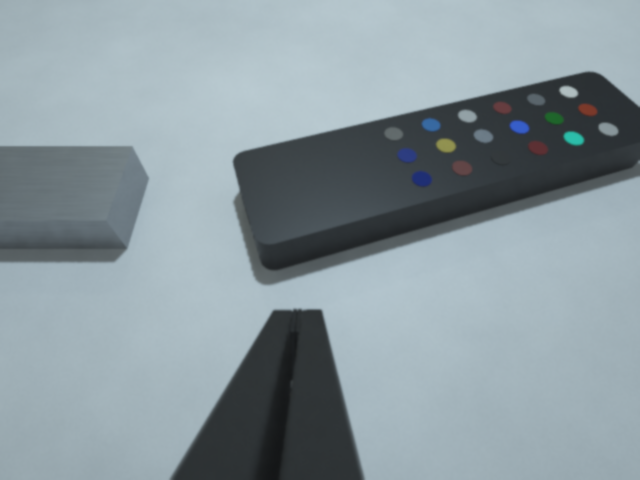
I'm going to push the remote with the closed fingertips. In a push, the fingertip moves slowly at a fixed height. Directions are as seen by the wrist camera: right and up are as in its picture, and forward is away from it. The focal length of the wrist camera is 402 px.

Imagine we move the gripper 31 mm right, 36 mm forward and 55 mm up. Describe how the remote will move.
It slides, and turns clockwise by about 20° (seen from above).

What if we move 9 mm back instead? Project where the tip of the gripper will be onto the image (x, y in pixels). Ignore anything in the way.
(296, 337)
